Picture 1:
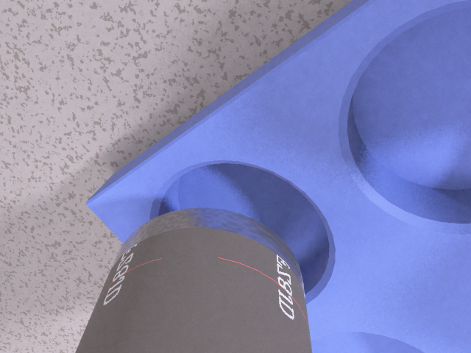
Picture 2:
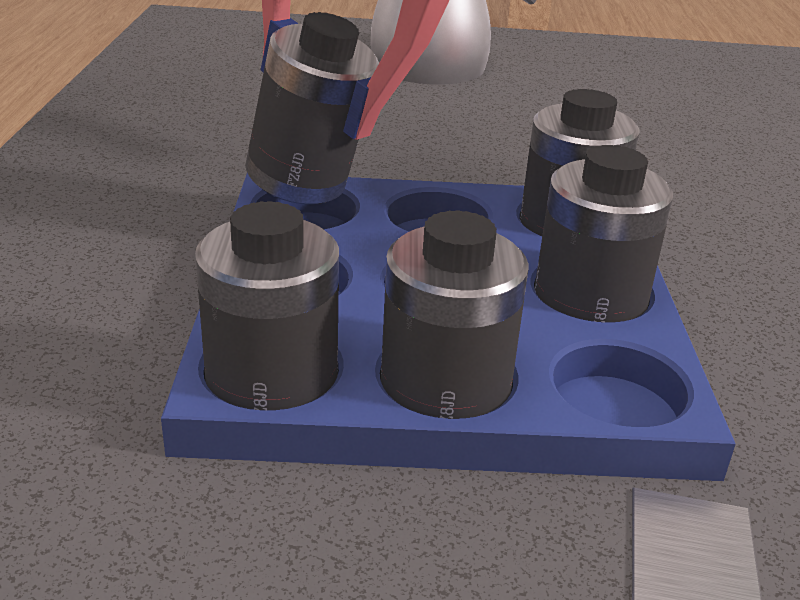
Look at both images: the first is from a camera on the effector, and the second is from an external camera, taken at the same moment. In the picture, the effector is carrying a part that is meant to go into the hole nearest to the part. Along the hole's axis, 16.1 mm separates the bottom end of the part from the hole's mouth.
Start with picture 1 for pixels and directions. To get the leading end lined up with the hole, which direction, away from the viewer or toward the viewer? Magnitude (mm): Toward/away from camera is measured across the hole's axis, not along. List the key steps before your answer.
Picture 1: leading end at [207, 284], hole at [238, 244]
Picture 2: leading end at [295, 176], hole at [305, 204]
Let g be the gap along the axis, d the offset away from picture 1's camera, and s the offset to the right in picture 1
s ≈ -3.2 mm
In picture 1 it looks 13.8 mm out along the axis: 0.67 g + 0.74 d + 0.01 s = 13.8
In picture 2 it looks 14.8 mm out along the axis: 0.89 g - 0.19 d - 0.41 s = 14.8
Solving: g = 16.0 mm, d = 4.2 mm
Answer: Toward, 4.2 mm

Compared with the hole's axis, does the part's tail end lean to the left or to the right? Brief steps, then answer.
Leading end at [207, 284]
20 mm back along its center line: [200, 337]
If it were straight, that would be at [182, 338]
The difference has a component of 16.3 px to the right
At about 3.99 px/mm, that's 16.3 / 3.99 = 4.1 mm
Its tail end leans asin(4.1 / 20) = 12° that way, so its leading end points to the left
Answer: Right

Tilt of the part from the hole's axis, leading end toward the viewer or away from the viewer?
Away
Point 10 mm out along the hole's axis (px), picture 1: [228, 265]
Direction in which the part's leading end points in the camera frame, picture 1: [0.04, -0.46, 0.88]
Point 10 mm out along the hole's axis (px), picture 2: [305, 187]
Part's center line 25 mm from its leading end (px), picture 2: [305, 136]
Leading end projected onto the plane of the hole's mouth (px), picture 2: [295, 203]
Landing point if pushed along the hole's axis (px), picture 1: [224, 249]
